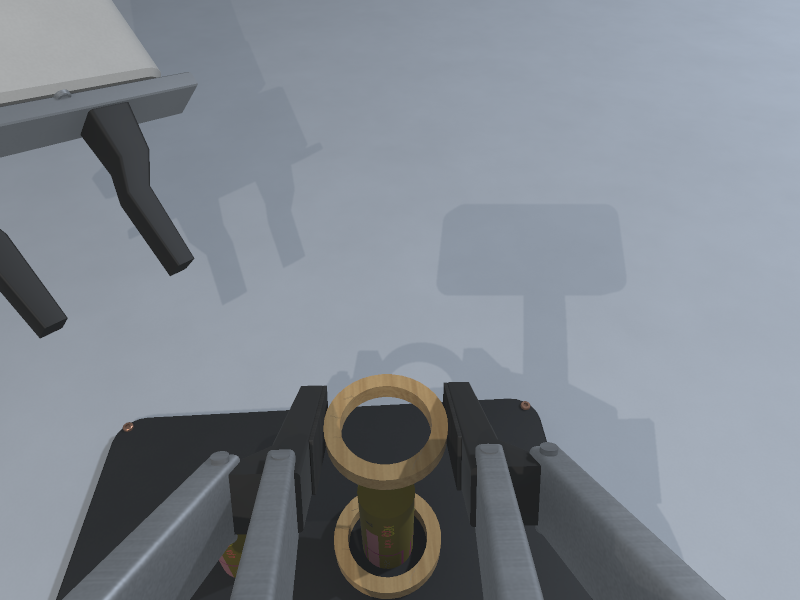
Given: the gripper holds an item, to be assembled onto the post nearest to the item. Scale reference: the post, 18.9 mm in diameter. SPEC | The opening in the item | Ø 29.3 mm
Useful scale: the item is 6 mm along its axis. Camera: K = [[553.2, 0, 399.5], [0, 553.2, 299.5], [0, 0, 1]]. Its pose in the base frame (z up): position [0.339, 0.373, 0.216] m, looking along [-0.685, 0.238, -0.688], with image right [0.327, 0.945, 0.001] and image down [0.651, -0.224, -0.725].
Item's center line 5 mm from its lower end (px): (385, 424)
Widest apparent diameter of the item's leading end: 122 px
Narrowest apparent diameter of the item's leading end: 105 px
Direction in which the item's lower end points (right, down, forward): [0.00, 0.73, 0.69]
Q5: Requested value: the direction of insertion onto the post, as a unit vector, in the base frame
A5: [0.00, 0.00, -1.00]
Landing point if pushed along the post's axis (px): (386, 456)
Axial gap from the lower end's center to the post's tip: 14.1 mm
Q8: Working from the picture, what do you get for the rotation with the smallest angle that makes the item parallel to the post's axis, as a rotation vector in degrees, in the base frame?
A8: [0, 0, 0]
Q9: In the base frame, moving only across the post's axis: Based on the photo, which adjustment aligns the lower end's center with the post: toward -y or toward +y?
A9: -y
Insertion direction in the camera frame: [0.00, 0.73, 0.69]
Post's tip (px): (386, 490)
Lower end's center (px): (386, 433)
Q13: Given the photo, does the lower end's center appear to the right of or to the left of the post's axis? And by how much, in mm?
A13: Right, 0.6 mm
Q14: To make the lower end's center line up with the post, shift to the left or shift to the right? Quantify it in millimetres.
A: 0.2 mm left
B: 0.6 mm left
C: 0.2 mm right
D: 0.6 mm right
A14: B
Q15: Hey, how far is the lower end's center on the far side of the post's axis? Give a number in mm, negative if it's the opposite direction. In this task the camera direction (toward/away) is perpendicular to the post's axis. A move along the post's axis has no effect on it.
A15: +12.4
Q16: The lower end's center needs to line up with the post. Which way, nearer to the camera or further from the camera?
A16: Nearer
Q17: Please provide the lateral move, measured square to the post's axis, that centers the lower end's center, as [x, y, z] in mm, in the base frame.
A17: [11.7, -4.1, 0.0]
